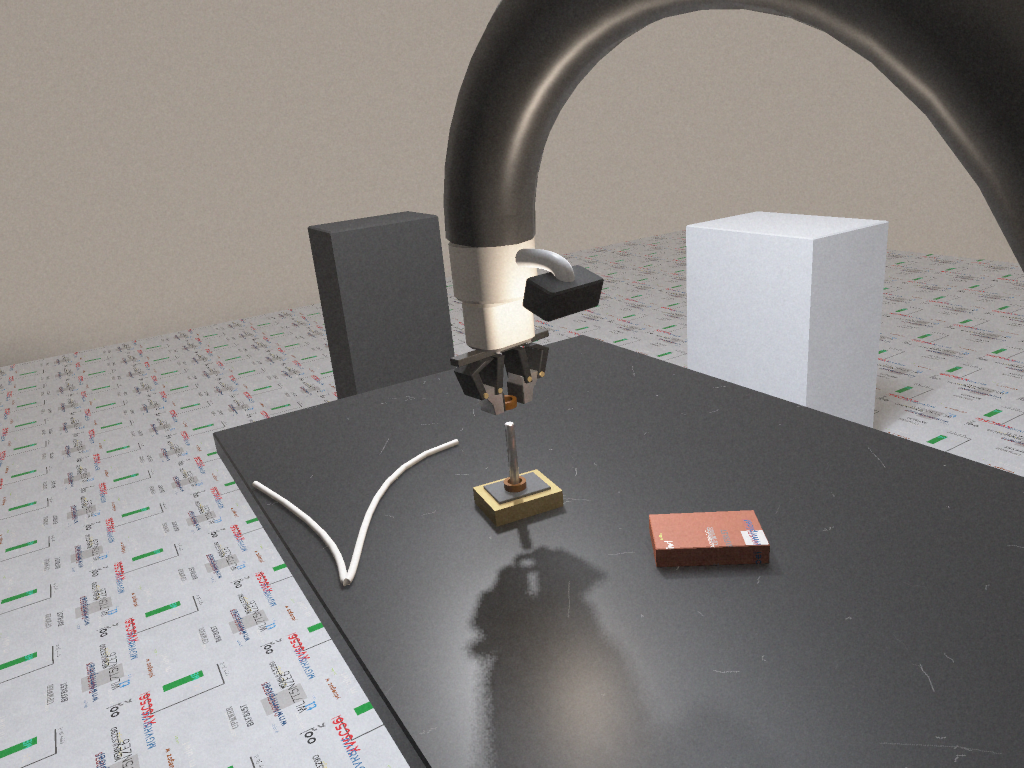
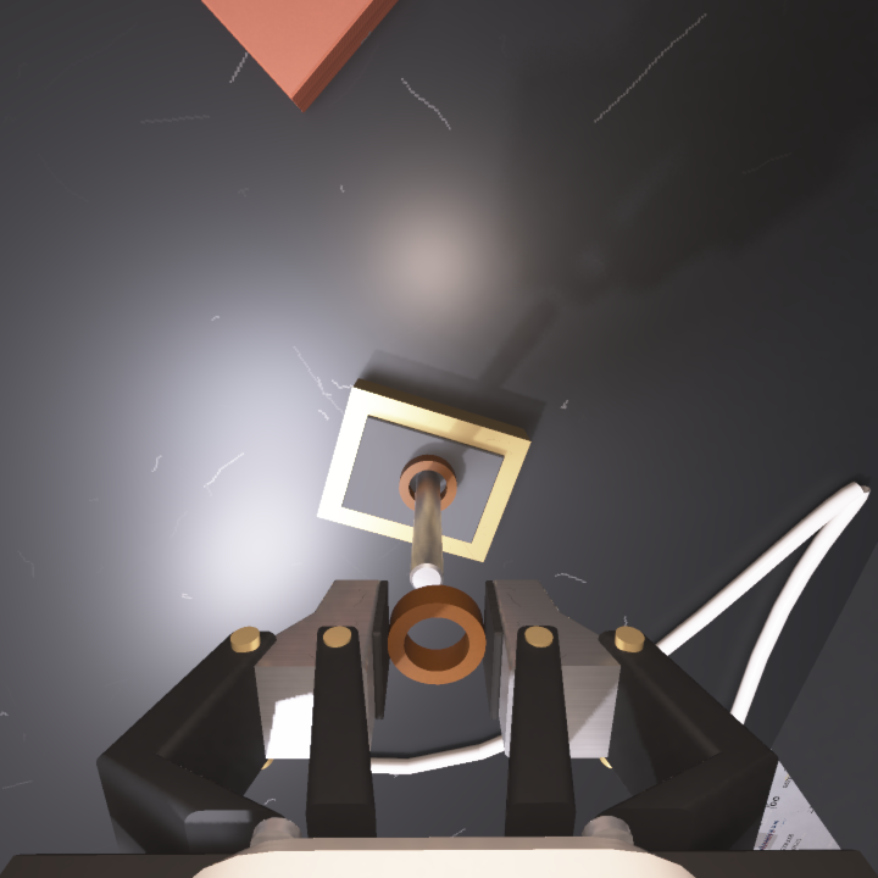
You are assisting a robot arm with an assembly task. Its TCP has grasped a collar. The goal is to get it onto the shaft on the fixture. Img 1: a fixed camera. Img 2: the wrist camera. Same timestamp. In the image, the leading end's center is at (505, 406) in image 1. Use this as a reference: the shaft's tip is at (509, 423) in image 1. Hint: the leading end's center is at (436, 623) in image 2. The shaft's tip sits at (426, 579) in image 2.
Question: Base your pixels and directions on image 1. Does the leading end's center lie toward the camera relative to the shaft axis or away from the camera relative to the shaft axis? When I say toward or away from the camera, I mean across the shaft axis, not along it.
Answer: Toward

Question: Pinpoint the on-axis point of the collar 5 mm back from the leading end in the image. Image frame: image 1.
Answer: (505, 401)

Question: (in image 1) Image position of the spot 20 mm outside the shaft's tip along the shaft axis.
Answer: (507, 401)

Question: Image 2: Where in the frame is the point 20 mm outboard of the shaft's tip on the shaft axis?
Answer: (425, 634)

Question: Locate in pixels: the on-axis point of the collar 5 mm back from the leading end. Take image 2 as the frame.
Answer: (436, 639)

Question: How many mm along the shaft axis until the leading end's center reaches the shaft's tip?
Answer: 16.4 mm

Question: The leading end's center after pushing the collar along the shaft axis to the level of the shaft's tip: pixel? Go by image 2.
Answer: (435, 580)

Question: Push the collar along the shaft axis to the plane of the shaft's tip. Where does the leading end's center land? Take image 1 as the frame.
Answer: (507, 424)
